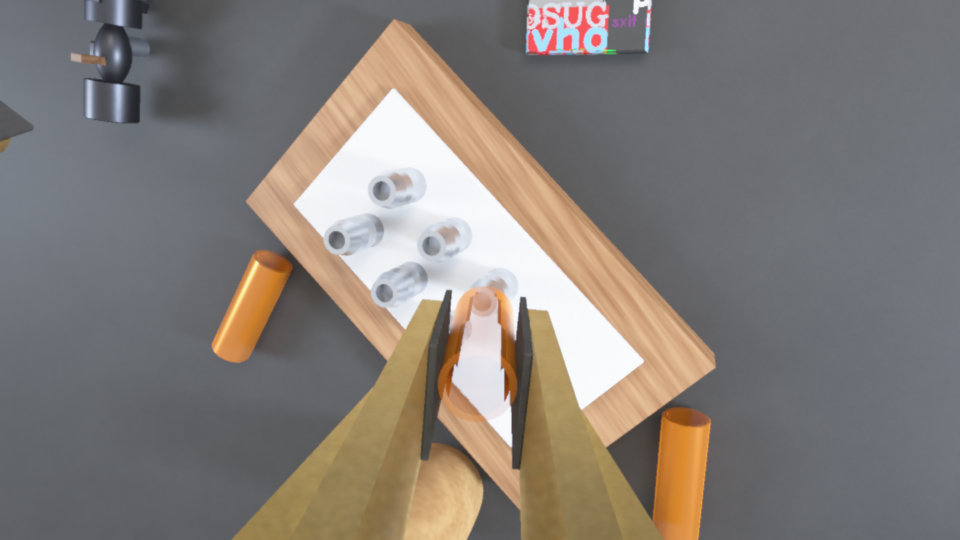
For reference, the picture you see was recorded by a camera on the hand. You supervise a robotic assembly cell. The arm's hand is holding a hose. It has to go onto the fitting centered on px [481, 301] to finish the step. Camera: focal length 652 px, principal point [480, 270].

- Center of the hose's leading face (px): [484, 314]
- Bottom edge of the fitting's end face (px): [481, 316]
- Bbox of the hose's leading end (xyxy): [455, 285, 513, 341]
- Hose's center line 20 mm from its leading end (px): [481, 343]
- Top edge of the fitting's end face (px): [481, 286]
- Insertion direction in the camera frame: [0.29, -0.20, 0.93]
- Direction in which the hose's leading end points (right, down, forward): [0.04, -0.24, 0.97]
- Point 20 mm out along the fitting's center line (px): [458, 321]
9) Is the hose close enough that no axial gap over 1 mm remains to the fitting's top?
No
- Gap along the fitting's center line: 22.8 mm
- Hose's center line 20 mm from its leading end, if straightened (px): [456, 339]
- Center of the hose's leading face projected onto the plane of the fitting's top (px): [508, 291]
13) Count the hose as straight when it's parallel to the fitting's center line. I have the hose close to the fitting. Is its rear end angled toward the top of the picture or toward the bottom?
Bottom
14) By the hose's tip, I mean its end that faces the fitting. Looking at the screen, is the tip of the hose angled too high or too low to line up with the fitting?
Too high
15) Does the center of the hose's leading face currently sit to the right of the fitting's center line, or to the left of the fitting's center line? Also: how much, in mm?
7.6 mm right
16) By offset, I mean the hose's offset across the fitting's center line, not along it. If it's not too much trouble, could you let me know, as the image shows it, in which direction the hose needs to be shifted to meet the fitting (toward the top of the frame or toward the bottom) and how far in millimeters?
Toward the bottom of the frame, 3.4 mm
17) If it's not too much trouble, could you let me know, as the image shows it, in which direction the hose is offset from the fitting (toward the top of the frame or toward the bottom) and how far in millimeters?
Toward the top of the frame, 3.4 mm
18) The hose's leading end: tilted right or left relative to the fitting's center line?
Left
